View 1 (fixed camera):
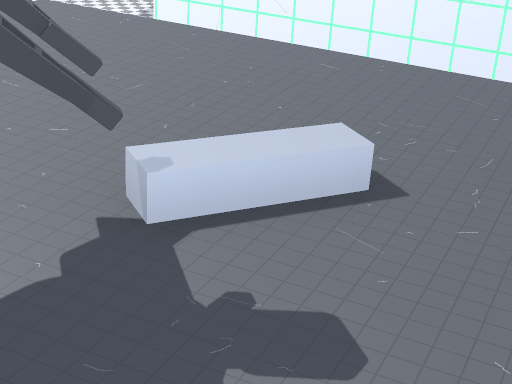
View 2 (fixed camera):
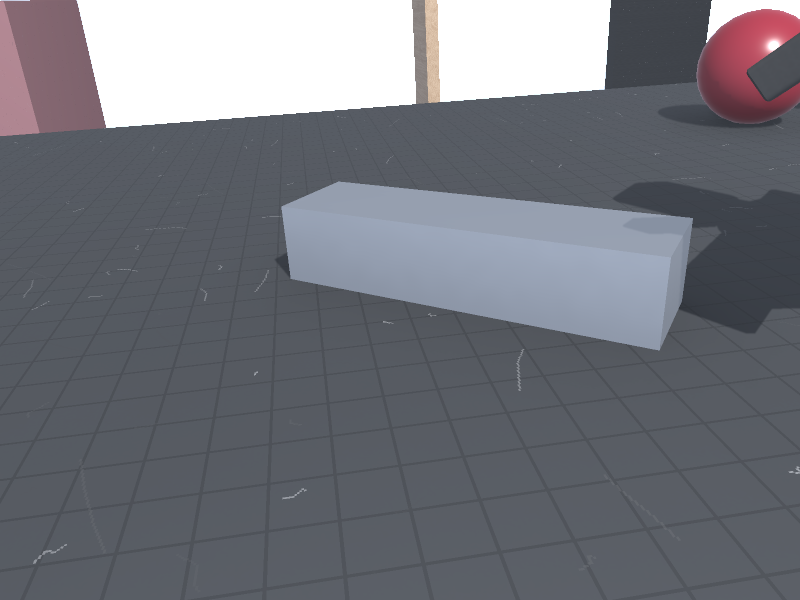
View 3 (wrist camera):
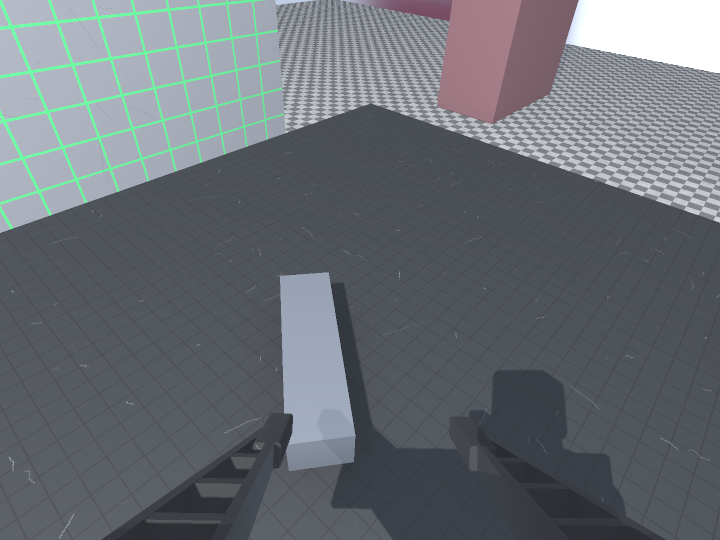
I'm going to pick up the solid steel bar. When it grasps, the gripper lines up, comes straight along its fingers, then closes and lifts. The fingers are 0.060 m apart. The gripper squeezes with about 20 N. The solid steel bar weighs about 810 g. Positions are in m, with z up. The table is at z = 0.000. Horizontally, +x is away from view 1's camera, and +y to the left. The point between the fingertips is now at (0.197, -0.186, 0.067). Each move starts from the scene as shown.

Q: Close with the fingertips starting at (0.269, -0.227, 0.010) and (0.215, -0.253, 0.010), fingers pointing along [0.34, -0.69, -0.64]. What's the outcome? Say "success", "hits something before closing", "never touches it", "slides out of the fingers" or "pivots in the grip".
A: success

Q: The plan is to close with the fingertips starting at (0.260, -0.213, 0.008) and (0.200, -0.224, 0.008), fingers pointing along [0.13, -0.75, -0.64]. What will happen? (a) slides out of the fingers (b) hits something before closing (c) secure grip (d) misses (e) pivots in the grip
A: e

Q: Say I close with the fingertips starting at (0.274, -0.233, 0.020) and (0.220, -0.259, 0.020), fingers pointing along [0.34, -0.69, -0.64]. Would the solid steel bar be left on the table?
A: No.
